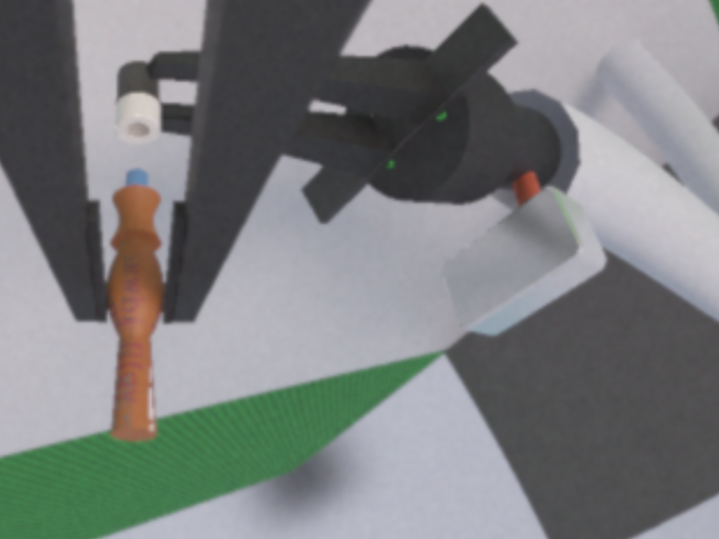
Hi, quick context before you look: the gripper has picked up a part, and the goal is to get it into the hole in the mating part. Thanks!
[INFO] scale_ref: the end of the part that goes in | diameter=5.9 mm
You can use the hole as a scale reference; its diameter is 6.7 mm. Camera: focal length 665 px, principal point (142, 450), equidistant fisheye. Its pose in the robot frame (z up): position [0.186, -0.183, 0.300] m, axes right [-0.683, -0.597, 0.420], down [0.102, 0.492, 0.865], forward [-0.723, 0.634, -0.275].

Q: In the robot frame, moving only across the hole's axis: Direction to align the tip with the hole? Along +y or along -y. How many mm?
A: 3.7 mm +y
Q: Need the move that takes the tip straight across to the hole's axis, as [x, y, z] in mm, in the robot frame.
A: [-3.3, 3.7, -0.3]
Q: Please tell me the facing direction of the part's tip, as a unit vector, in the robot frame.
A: [-0.28, -0.32, -0.90]
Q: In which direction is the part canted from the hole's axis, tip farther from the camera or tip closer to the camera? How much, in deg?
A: 0°
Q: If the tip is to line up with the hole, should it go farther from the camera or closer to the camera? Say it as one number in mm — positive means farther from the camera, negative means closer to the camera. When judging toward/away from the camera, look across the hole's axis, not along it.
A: 5.0
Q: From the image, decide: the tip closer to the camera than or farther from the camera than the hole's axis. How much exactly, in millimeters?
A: 5.0 mm closer
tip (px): (136, 174)
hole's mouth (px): (137, 130)
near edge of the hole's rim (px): (137, 123)
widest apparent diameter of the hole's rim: 24 px
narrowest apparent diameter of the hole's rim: 15 px
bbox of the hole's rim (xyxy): [125, 123, 149, 138]
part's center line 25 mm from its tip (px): (135, 255)
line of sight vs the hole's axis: 48°
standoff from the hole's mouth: 20.4 mm
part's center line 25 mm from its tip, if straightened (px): (135, 255)
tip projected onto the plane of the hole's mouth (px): (137, 119)
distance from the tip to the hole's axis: 5.0 mm
